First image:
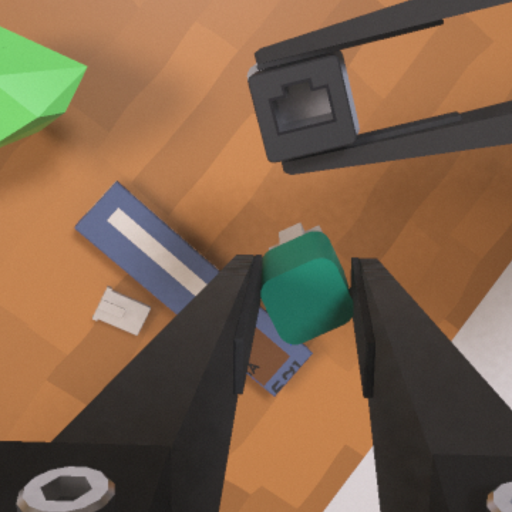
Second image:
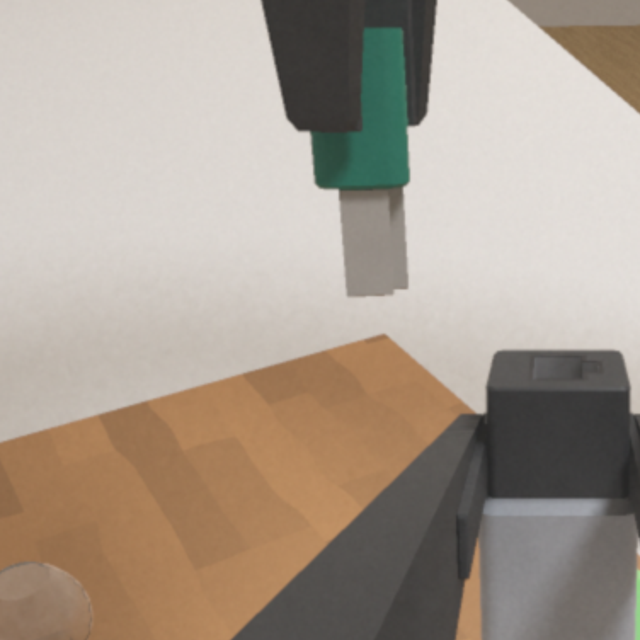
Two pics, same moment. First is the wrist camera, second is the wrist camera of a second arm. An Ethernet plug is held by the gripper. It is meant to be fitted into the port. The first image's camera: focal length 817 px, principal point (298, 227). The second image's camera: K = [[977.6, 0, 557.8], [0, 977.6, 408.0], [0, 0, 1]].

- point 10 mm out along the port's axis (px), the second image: (558, 298)
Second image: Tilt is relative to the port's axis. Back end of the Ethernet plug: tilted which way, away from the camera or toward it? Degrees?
Toward the camera, 3°
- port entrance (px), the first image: (302, 110)
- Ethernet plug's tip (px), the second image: (370, 286)
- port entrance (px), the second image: (558, 367)
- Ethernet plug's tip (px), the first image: (300, 249)
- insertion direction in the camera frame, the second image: [0.00, 0.95, 0.31]
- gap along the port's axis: 10.2 mm
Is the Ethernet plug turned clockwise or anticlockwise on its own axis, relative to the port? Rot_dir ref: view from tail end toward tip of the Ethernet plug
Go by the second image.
anticlockwise
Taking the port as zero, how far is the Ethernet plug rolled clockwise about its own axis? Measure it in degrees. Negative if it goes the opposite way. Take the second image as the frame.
-11
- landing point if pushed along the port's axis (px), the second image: (374, 354)
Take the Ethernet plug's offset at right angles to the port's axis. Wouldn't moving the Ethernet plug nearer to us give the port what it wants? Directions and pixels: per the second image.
Yes
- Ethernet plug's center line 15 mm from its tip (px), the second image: (362, 182)
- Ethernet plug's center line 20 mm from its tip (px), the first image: (304, 276)
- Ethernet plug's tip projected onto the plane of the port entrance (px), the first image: (301, 237)
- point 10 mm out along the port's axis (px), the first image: (302, 115)
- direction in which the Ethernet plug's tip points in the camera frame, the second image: [0.00, 0.93, 0.36]
